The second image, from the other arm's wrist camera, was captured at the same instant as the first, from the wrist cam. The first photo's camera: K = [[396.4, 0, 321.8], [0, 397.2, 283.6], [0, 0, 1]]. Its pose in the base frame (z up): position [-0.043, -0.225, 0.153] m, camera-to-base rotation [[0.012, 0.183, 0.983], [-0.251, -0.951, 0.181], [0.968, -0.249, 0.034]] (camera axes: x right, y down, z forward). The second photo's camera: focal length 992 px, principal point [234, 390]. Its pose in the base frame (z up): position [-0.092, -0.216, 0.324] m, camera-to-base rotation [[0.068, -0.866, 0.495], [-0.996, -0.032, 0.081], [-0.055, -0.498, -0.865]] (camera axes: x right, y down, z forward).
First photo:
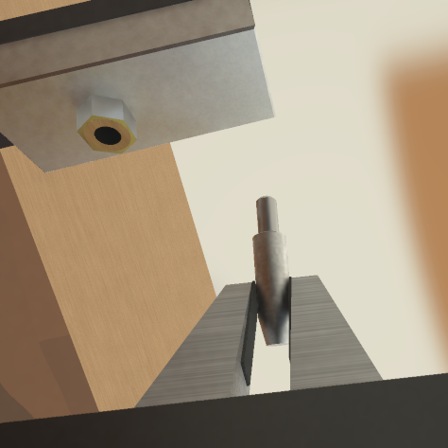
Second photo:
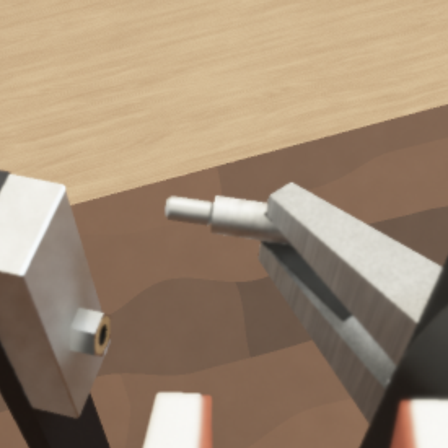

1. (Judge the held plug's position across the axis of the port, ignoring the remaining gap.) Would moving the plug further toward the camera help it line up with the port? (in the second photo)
No
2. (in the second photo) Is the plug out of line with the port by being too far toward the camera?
Yes
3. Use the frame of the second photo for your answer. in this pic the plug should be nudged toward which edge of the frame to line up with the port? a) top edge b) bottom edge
b
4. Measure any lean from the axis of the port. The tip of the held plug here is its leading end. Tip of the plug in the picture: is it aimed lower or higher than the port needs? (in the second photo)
lower
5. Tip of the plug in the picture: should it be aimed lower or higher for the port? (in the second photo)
higher
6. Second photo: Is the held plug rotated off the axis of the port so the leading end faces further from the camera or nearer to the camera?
nearer
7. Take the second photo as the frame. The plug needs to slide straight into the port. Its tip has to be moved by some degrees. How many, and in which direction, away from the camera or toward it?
12 degrees, away from the camera.
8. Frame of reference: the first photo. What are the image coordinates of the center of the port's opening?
[107, 135]
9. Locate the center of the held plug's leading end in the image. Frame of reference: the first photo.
[266, 199]
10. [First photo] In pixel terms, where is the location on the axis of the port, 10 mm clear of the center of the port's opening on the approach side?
[109, 168]
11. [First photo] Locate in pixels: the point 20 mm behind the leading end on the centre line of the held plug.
[271, 270]
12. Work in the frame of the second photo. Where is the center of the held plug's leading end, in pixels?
[166, 207]
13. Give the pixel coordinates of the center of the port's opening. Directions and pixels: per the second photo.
[102, 335]
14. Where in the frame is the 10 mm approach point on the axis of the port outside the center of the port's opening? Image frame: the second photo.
[139, 343]
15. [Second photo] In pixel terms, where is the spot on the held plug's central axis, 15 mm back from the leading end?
[230, 216]
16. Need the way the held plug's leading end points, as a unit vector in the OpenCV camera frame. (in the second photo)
[-0.99, -0.14, -0.02]
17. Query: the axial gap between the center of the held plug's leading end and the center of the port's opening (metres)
0.015
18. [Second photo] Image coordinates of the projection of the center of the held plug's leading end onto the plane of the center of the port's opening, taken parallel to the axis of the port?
[107, 195]
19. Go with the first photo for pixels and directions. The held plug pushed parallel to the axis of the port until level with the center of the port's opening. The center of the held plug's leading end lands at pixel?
[256, 157]
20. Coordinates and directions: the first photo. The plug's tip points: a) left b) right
b
